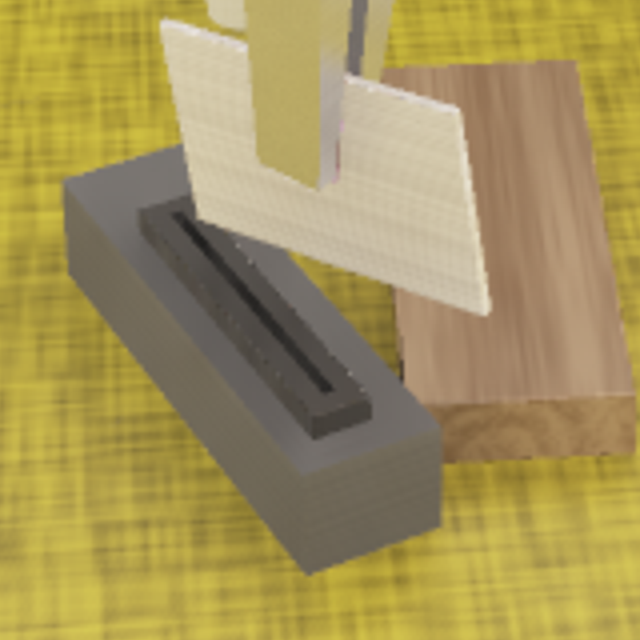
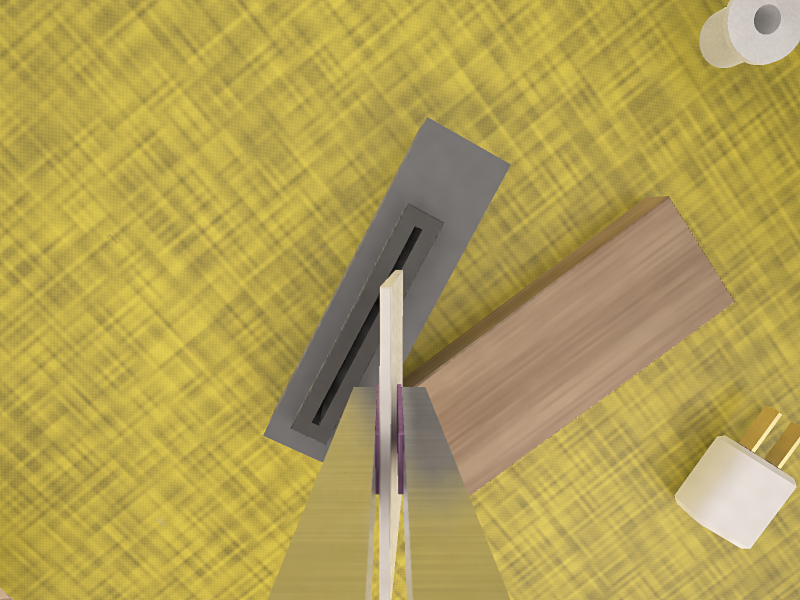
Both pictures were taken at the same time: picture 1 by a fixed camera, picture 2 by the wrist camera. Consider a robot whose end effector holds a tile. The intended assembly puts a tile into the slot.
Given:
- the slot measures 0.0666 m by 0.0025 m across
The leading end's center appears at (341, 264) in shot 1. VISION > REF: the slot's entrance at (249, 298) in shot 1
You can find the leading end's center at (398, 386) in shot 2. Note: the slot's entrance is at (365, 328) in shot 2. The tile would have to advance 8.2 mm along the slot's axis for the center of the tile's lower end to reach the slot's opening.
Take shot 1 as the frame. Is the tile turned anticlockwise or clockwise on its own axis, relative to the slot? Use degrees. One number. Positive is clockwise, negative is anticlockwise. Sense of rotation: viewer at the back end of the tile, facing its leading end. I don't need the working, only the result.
-28
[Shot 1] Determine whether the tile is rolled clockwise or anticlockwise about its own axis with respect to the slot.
Anticlockwise
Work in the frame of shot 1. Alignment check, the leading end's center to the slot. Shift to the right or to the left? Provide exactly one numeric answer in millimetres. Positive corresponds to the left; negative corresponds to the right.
17.6
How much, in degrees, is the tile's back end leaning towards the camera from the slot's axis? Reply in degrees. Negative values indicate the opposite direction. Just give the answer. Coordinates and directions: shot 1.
4
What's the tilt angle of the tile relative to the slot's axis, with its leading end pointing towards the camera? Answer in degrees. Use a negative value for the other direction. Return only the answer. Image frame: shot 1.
-4
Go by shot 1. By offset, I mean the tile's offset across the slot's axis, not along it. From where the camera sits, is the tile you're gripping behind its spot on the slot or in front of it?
In front
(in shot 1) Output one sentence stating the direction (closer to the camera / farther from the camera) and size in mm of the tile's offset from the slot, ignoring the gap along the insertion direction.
The tile is 1.8 mm closer to the camera.
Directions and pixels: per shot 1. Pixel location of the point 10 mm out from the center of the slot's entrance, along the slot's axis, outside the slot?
(247, 255)
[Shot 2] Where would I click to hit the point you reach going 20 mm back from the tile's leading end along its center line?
(394, 409)
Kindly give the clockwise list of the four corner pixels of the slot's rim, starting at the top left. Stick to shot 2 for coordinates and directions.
(414, 226), (422, 230), (319, 424), (312, 421)
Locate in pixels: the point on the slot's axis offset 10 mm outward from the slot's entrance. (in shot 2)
(366, 336)
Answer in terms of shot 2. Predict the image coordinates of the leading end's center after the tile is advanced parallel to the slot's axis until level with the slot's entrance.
(396, 376)
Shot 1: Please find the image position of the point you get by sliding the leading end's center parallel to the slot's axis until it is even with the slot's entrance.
(342, 300)
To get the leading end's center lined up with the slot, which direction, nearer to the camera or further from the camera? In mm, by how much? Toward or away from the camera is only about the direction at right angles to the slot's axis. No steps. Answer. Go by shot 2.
16.2 mm nearer
